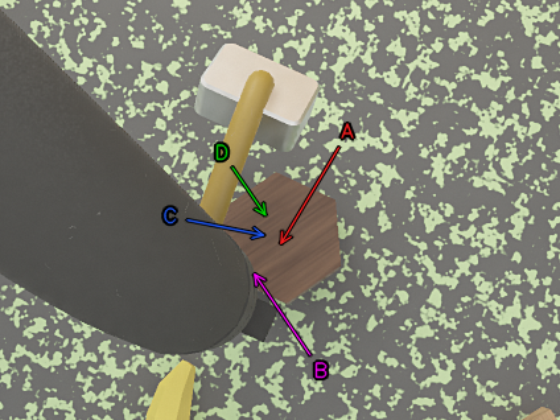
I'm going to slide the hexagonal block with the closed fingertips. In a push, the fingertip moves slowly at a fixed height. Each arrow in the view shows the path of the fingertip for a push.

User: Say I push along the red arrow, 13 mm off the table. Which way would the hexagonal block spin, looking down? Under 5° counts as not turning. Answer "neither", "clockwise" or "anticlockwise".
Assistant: neither
